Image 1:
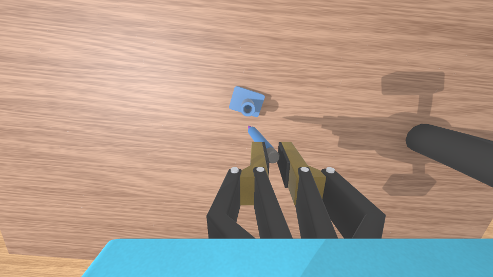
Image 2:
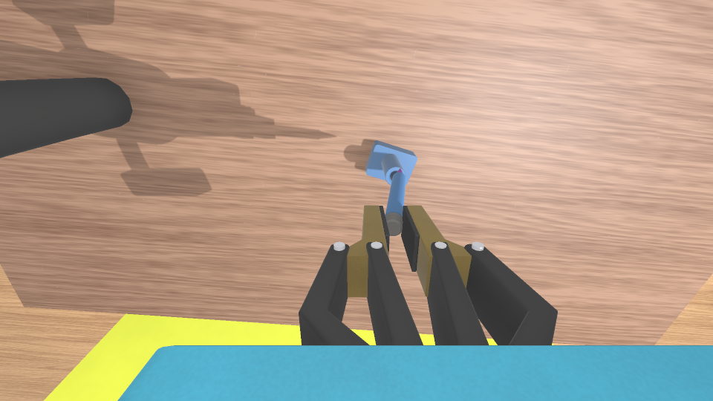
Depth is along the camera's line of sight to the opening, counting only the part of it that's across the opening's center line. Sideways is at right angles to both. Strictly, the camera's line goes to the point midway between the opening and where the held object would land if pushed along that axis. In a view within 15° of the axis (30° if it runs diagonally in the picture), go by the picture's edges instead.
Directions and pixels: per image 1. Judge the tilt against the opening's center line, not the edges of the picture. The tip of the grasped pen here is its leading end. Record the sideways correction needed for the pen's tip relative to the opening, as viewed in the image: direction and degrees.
Right, 10.5°

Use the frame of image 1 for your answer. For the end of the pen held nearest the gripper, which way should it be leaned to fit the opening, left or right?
left

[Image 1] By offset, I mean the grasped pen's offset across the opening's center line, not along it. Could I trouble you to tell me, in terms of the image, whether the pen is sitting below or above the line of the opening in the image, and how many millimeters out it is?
Below, 18 mm

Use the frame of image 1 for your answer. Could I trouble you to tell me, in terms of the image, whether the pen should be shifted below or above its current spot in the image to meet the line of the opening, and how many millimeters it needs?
Above, 18 mm
